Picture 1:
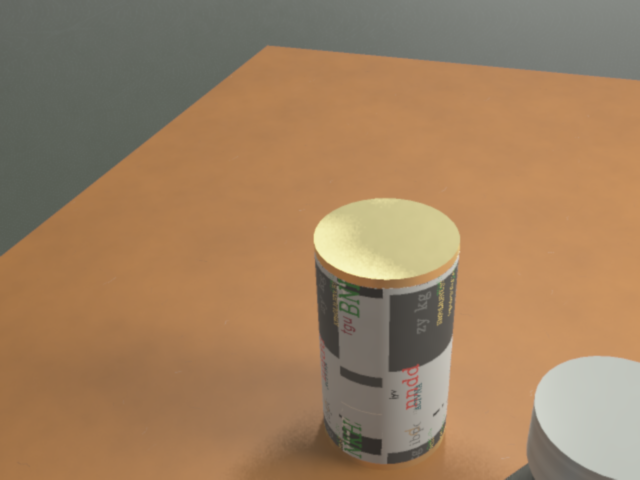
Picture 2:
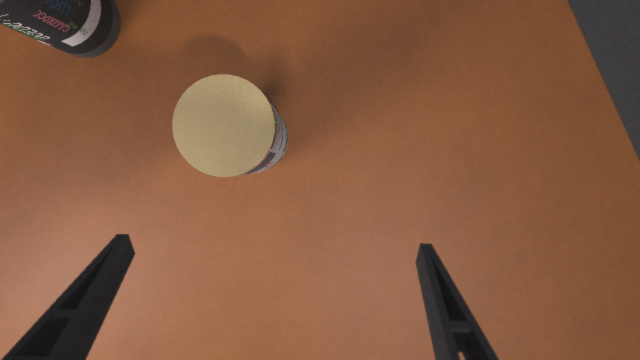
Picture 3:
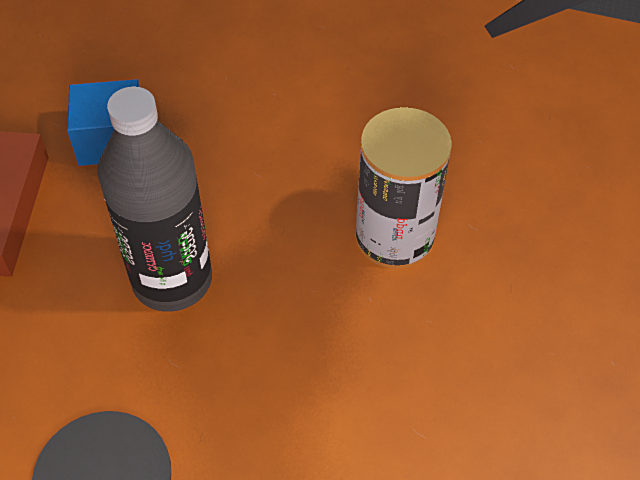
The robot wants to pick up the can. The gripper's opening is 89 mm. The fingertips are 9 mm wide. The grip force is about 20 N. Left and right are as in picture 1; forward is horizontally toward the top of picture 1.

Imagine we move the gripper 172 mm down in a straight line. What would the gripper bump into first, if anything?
Nothing
